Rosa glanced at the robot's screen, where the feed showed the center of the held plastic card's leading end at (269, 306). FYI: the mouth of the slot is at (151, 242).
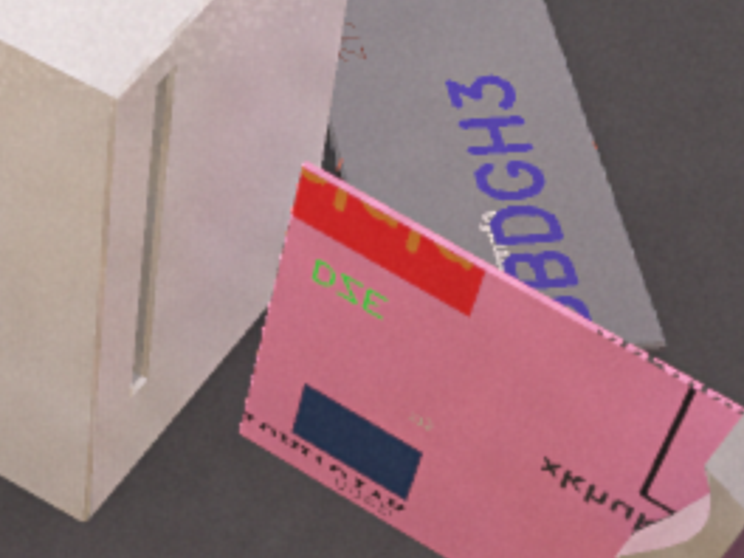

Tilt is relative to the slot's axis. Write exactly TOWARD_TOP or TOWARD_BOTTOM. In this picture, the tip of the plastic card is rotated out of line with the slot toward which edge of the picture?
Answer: TOWARD_TOP

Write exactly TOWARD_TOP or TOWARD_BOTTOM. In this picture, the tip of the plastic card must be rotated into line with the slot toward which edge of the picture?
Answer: TOWARD_BOTTOM

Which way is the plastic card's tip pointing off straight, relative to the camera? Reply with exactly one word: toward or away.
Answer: toward

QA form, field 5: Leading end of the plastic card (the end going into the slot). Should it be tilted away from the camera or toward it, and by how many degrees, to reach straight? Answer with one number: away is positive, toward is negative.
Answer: 4°

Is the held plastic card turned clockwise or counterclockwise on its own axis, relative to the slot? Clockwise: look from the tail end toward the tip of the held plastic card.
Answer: Counterclockwise
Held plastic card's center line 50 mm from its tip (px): (642, 524)
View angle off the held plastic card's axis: 78 deg

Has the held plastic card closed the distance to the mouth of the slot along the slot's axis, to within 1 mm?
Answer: No
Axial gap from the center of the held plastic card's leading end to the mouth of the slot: 16.9 mm
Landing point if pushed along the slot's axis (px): (150, 243)
